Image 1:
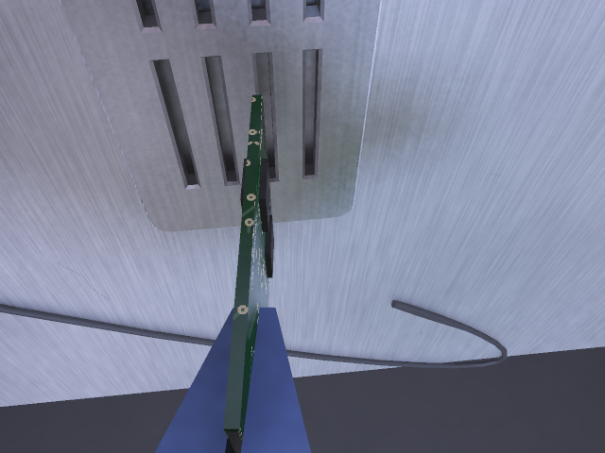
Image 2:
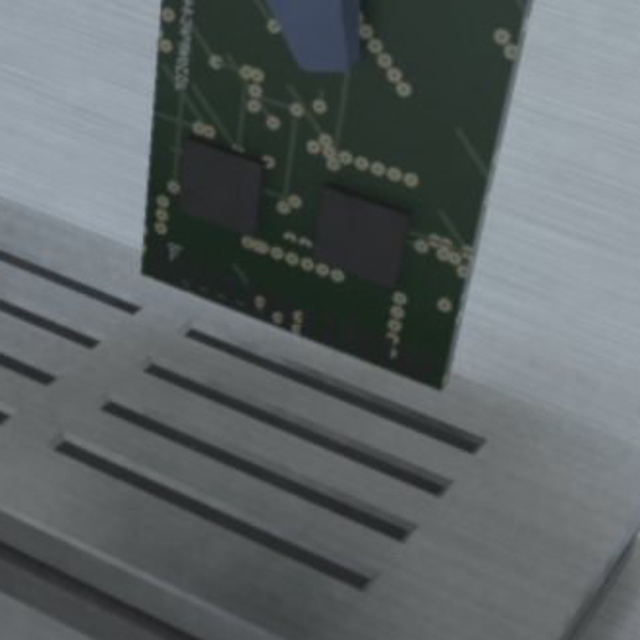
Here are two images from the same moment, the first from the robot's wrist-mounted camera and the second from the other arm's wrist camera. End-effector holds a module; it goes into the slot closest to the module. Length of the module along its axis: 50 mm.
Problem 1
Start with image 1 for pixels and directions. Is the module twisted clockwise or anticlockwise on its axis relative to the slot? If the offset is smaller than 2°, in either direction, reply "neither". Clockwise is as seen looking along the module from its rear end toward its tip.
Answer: neither

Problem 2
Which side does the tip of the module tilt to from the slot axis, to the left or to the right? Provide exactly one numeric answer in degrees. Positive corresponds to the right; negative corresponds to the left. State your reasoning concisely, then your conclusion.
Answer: Tip at [263, 164]
30 mm back along its center line: [254, 315]
If it were straight, that would be at [277, 315]
The difference has a component of 22.6 px to the left
At about 6.85 px/mm, that's 22.6 / 6.85 = 3.3 mm
Its rear end leans asin(3.3 / 30) = 6° that way, so its tip points to the right
Final answer: 6

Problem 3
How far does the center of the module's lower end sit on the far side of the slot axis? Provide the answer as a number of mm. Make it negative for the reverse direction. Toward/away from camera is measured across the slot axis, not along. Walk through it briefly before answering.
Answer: Image 1: tip at [263, 164], slot at [267, 126]
Image 2: tip at [288, 327], slot at [289, 422]
Let g be the gap along the axis, d the offset away from image 1's camera, and s the offset to the right in image 1
s ≈ -1.4 mm
In image 1 it looks 6.6 mm out along the axis: 0.69 g + 0.73 d + 0.01 s = 6.6
In image 2 it looks 8.8 mm out along the axis: 0.82 g - 0.18 d + 0.54 s = 8.8
Solving: g = 11.3 mm, d = -1.6 mm
Final answer: -1.6
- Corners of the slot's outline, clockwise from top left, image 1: [255, 56], [268, 55], [276, 179], [266, 180]
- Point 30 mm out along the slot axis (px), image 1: [280, 254]
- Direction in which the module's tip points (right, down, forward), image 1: [0.00, -0.81, 0.59]
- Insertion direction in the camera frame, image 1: [-0.11, -0.81, 0.58]
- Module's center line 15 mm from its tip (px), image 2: [307, 196]
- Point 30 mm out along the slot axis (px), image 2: [347, 153]
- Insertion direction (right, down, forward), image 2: [-0.07, 0.80, 0.59]
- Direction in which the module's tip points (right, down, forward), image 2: [0.00, 0.75, 0.66]
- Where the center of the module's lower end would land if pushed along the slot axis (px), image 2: [268, 423]
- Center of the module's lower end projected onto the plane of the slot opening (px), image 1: [259, 120]

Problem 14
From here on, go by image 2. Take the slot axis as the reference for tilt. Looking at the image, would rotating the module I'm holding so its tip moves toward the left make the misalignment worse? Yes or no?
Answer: No

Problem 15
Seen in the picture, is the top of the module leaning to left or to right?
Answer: left

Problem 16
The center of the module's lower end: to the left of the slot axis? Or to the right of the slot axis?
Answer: Left
